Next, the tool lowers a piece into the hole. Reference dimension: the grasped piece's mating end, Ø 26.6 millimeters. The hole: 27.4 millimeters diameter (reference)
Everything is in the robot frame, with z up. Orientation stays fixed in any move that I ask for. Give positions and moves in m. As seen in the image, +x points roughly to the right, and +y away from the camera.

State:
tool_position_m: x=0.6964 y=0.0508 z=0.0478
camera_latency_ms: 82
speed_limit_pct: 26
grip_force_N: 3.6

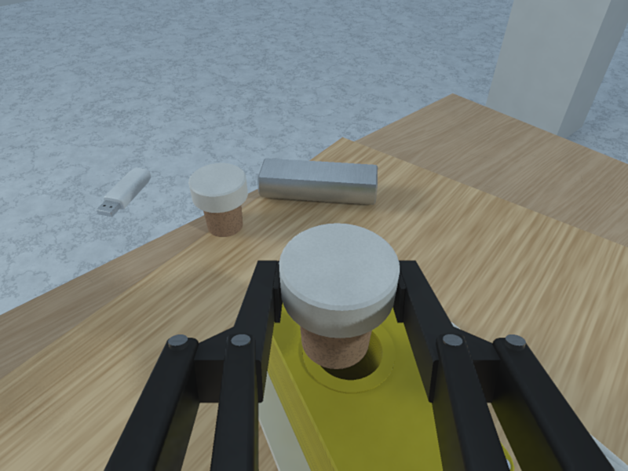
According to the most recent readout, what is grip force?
3.6 N

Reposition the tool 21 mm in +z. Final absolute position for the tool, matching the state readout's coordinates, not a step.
x=0.6964 y=0.0508 z=0.0688
